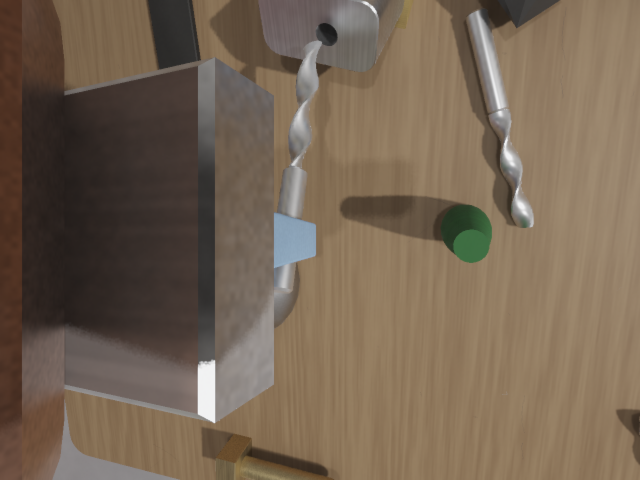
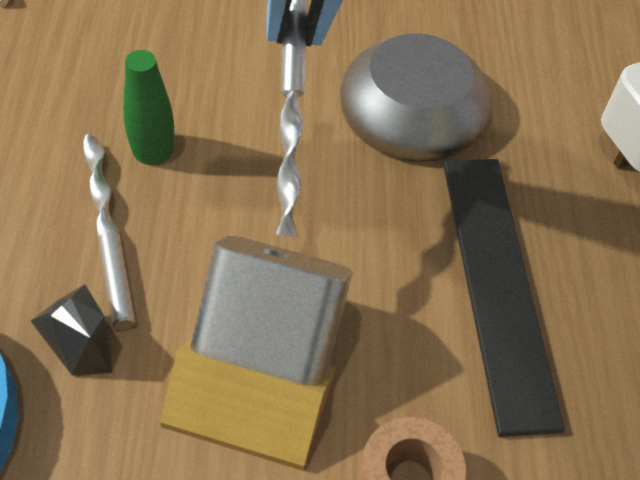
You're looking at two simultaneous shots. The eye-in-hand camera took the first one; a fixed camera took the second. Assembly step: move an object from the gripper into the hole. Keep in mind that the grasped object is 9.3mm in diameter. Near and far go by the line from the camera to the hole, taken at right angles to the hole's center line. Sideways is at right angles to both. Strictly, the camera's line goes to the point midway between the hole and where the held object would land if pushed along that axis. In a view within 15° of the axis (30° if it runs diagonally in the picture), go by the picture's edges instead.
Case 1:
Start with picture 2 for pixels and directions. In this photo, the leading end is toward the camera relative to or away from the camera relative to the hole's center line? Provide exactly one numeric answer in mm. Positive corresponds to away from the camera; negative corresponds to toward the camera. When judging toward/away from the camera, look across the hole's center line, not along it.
+0.3
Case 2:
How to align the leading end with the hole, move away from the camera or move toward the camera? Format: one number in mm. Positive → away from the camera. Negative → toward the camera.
-0.3
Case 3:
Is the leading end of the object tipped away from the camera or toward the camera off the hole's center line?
toward
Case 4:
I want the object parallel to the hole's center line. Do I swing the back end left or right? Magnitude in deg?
11.6° right
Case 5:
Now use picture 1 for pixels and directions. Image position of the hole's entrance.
[326, 34]
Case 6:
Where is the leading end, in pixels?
[312, 46]
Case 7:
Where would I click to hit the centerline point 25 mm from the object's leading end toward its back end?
[305, 99]
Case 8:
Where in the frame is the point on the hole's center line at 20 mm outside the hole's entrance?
[307, 63]
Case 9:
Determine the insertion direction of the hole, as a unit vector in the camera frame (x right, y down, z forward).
[0.38, -0.80, 0.47]
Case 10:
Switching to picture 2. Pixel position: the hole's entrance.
[274, 253]
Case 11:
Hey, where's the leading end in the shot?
[287, 235]
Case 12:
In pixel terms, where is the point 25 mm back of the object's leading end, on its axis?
[289, 171]
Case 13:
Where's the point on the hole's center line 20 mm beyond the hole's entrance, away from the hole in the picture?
[286, 202]
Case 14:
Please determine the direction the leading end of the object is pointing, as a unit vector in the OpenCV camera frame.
[-0.03, 0.99, -0.13]
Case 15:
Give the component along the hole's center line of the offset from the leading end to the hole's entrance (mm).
7.8
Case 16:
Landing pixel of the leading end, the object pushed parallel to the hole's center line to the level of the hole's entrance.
[282, 255]
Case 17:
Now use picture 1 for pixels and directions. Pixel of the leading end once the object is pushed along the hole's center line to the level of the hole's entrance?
[319, 35]
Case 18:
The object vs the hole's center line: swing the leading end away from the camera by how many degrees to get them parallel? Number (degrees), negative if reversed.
+6.2
